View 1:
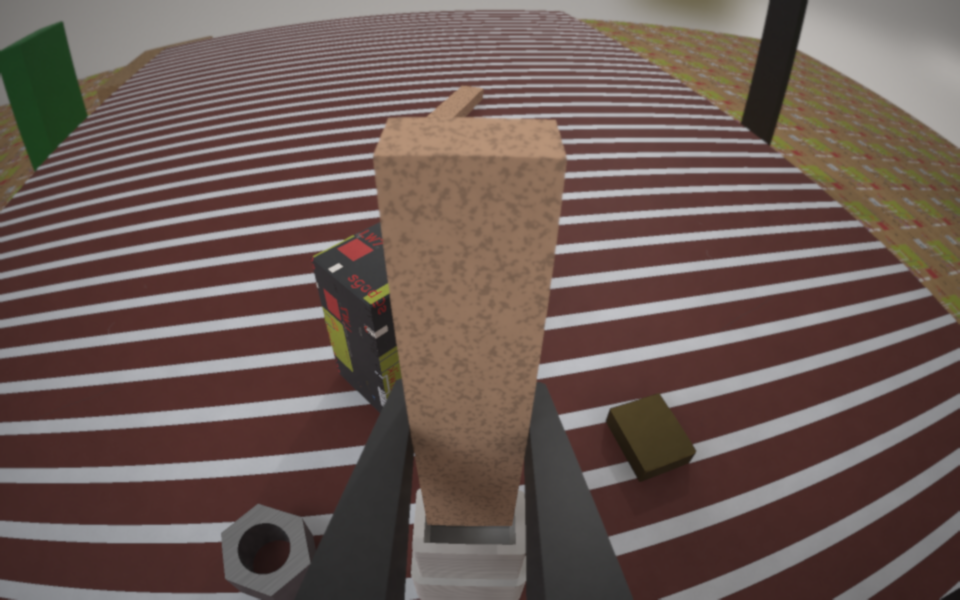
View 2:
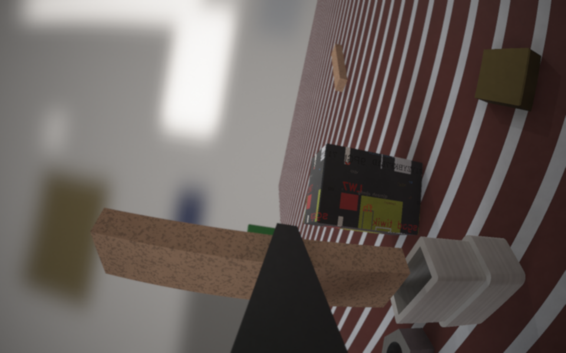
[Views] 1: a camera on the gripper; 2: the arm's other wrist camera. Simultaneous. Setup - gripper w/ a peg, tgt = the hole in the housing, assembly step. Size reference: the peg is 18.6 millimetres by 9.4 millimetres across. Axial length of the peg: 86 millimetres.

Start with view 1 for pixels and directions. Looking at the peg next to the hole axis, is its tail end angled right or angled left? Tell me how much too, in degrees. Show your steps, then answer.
Tip at (470, 506)
50 mm back along its center line: (469, 364)
If it were straight, that would be at (472, 360)
The difference has a component of 2.9 px left
At about 6.79 px/mm, that's 2.9 / 6.79 = 0.4 mm
Its tail end leans asin(0.4 / 50) = 0° that way
=> 0 degrees

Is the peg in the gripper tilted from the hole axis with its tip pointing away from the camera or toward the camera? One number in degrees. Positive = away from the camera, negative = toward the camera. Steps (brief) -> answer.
If it were straight, the peg would be seen about 25° from end-on
It's seen about 24° from end-on
Its tail end leans 25 - 24 = 1° toward the camera, so its tip points away from the camera
=> 1

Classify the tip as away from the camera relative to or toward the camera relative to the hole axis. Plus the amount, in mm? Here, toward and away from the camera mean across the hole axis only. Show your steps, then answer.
View 1: tip at (470, 506), hole at (470, 521)
View 2: tip at (392, 279), hole at (409, 282)
Let g be the gap along the axis, d the offset away from view 1's camera, and s the offset to the right in view 1
s ≈ -0.1 mm
In view 1 it looks 3.3 mm out along the axis: 0.4 g + 0.92 d = 3.3
In view 2 it looks 5.4 mm out along the axis: 0.85 g + 0.32 d - 0.42 s = 5.4
Solving: g = 5.9 mm, d = 1.0 mm
=> Away, 1.0 mm

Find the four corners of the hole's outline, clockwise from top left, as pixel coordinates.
(426, 497), (514, 499), (516, 544), (423, 542)

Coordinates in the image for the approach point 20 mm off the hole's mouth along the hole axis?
(470, 481)

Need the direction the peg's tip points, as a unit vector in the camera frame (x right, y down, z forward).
[-0.01, 0.73, 0.68]

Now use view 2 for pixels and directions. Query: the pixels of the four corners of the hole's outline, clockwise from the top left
(420, 246), (432, 277), (398, 315), (391, 285)

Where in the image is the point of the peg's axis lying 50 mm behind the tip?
(225, 264)

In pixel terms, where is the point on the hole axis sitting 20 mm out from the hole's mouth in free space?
(351, 278)

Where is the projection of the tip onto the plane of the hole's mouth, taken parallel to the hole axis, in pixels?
(408, 279)

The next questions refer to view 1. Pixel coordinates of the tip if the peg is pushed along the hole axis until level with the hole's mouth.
(469, 517)
